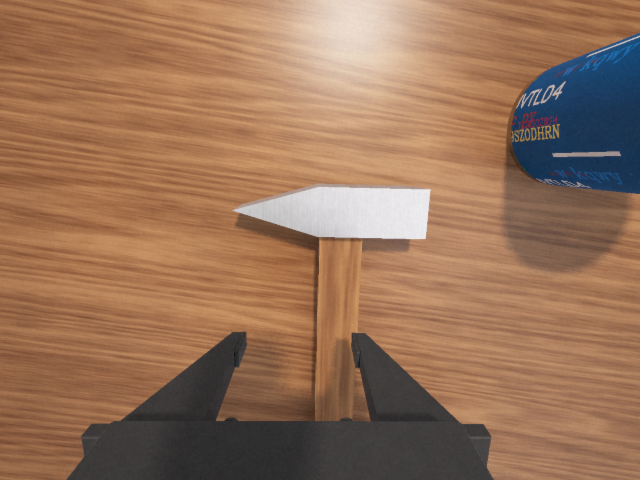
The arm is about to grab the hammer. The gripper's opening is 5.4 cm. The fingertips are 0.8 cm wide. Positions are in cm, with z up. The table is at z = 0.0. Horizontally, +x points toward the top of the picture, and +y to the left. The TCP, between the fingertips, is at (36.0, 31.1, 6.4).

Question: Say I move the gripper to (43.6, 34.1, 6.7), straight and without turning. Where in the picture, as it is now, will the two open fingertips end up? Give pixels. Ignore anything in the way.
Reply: (171, 189) and (290, 191)

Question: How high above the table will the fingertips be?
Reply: 6.7 cm

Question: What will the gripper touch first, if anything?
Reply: Nothing
